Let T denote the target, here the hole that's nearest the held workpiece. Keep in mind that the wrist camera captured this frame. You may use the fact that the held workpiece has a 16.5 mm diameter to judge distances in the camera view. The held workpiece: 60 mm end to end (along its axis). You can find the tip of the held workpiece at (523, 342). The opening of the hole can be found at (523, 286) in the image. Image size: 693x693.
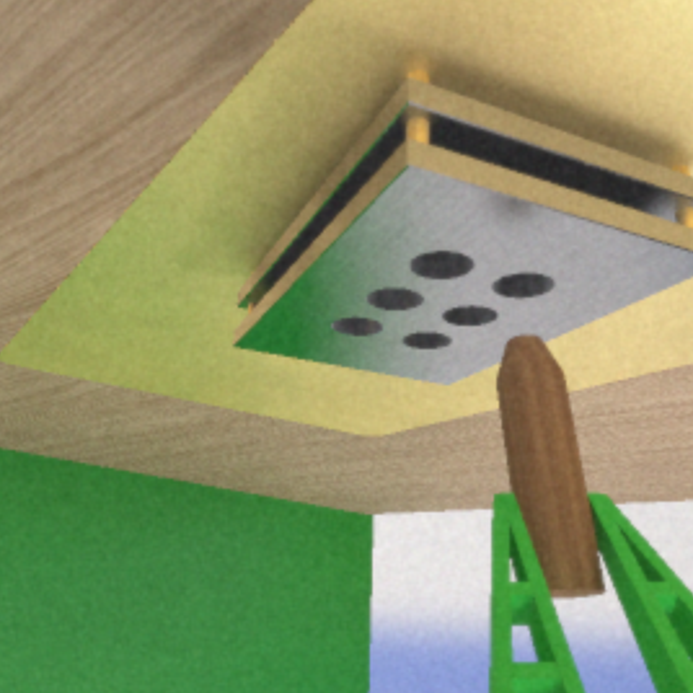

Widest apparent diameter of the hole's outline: 63 px
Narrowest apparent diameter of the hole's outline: 25 px
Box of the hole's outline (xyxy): [491, 272, 555, 298]
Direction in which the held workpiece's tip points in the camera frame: [-0.02, -0.88, 0.48]
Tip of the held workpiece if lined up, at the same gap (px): (526, 353)
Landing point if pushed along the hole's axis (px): (520, 272)
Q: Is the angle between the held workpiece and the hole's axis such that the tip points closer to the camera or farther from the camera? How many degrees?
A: 6° farther
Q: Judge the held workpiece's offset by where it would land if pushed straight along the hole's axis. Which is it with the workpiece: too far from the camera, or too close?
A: Too close to the camera, 9.0 mm.
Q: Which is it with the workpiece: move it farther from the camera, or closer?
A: Move it farther from the camera, 9.0 mm.
